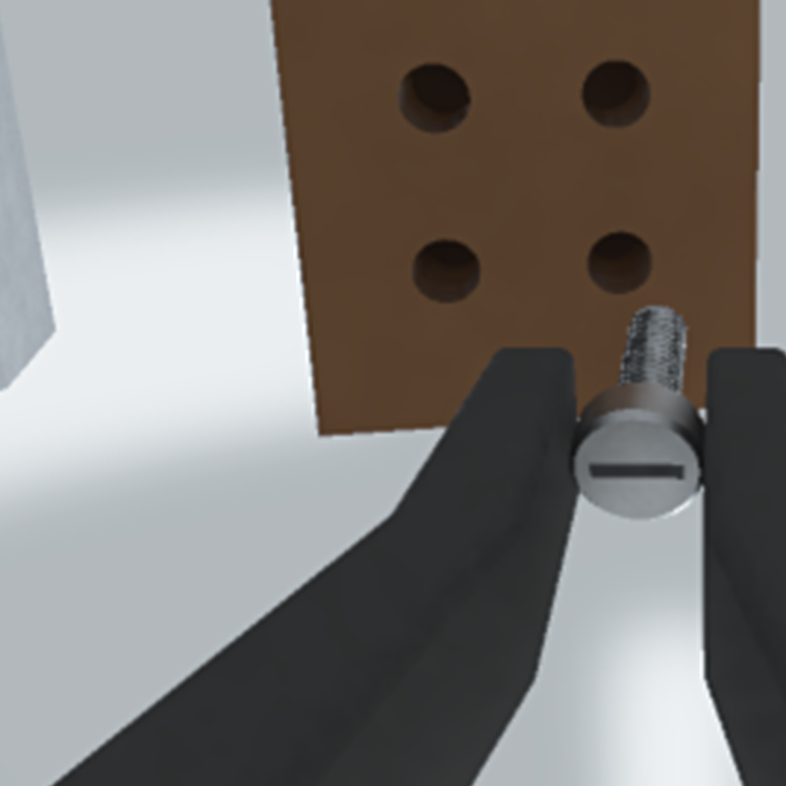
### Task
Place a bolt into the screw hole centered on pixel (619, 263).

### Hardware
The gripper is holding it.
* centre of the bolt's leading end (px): (658, 329)
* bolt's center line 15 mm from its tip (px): (644, 417)
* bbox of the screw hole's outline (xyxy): [587, 231, 652, 294]
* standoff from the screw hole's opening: 6.0 mm
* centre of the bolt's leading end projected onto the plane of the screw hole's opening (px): (651, 309)
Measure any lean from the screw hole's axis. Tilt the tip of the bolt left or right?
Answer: Left
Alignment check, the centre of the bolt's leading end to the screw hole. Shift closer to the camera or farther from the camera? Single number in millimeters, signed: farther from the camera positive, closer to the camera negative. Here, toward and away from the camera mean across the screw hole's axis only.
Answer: -6.0
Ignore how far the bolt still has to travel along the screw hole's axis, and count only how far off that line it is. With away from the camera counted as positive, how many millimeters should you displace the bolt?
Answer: -6.0 mm
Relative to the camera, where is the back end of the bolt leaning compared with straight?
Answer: Away from the camera
